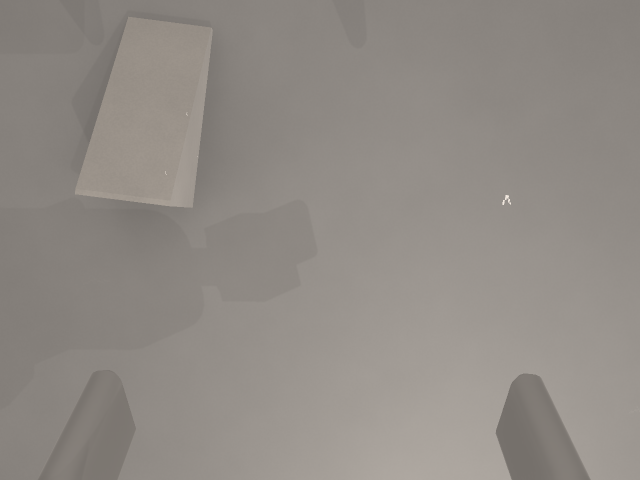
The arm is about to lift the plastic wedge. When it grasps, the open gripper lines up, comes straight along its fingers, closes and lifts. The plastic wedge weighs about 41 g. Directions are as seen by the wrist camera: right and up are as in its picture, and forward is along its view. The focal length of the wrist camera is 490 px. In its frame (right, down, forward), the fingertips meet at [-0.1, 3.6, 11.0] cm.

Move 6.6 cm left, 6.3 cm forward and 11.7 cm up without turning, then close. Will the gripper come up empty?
Yes

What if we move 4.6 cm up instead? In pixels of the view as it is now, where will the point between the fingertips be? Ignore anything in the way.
[316, 195]

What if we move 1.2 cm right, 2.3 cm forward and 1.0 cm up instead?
[361, 335]
